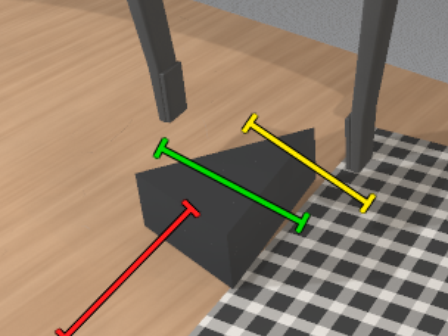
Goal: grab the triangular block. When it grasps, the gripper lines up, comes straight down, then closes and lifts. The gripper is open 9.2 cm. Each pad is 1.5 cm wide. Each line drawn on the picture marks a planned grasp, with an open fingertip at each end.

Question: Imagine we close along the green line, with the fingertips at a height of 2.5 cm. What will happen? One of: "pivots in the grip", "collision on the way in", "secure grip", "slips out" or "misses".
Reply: secure grip
